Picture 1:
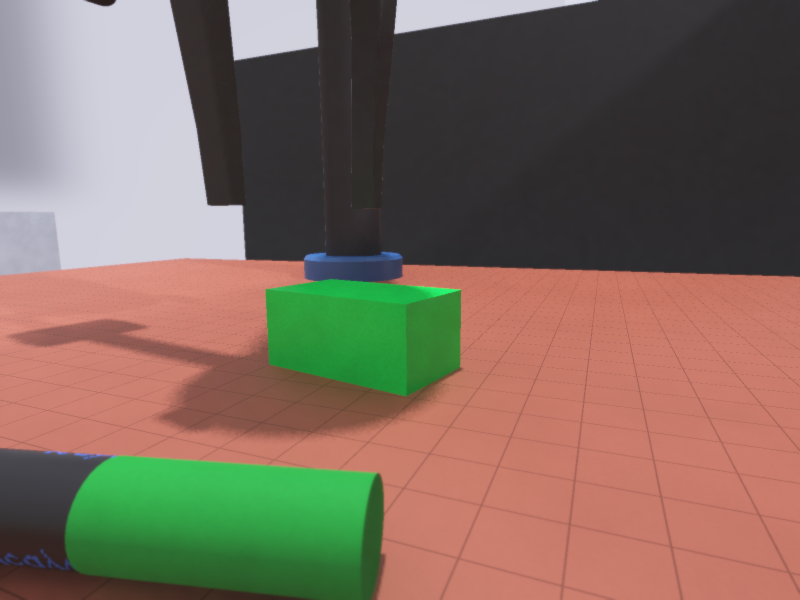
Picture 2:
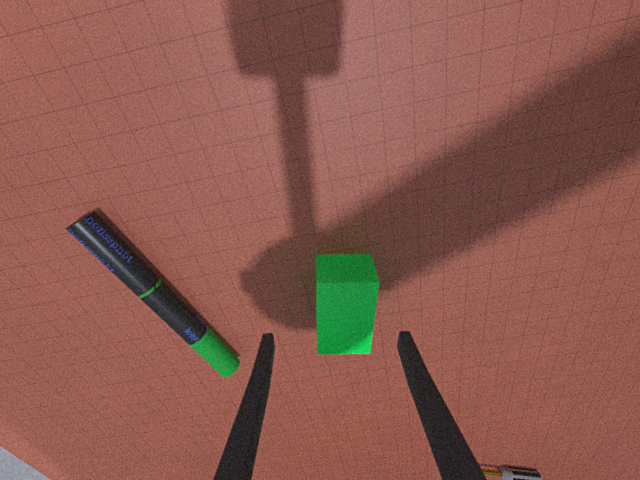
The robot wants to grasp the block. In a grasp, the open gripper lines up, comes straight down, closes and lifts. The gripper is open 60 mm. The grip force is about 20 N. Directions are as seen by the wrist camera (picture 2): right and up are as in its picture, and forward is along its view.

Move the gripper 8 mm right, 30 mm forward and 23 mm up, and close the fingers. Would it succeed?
Yes

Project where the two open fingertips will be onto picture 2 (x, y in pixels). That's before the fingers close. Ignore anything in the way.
(296, 285) and (399, 283)

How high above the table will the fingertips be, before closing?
18 mm

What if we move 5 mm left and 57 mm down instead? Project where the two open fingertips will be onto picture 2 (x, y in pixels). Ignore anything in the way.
(264, 459) and (388, 456)

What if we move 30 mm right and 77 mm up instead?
(336, 182) and (459, 181)

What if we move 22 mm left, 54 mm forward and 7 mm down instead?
(253, 324) and (344, 323)

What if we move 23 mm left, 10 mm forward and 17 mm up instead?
(233, 302) and (349, 300)
